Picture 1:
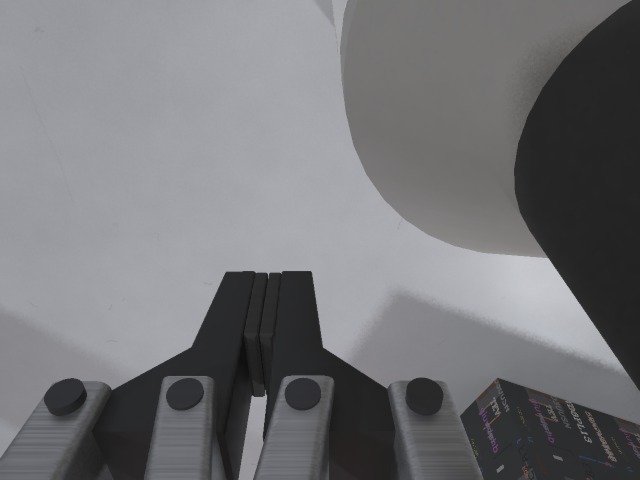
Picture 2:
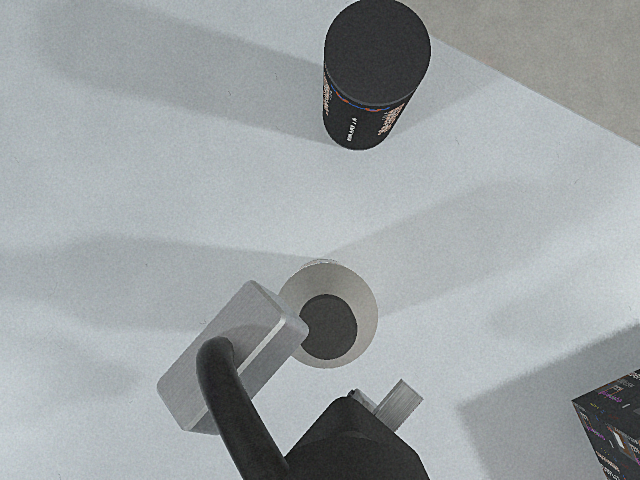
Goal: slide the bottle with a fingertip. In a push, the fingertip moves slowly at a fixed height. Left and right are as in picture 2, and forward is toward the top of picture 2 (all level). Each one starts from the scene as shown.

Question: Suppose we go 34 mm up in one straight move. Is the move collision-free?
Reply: Yes

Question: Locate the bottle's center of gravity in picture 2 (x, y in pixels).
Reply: [325, 307]

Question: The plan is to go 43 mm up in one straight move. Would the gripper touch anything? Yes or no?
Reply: No
